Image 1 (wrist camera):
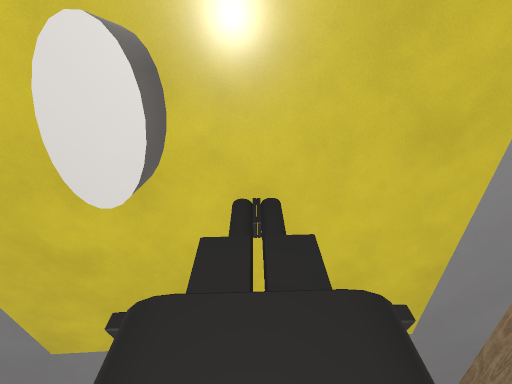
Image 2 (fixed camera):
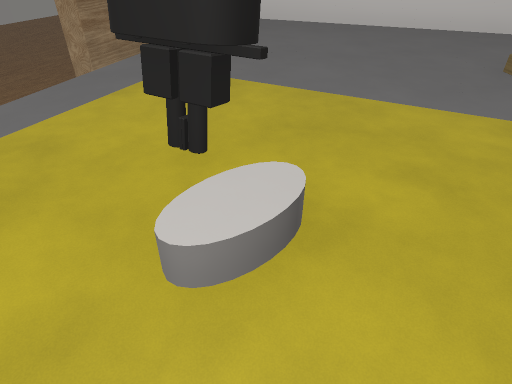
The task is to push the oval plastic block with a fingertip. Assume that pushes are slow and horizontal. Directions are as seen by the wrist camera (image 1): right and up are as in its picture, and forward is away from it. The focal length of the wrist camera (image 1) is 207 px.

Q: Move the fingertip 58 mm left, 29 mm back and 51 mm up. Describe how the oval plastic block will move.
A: It slides, and turns counterclockwise by about 25° (seen from above).

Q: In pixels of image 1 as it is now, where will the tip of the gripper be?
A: (136, 102)
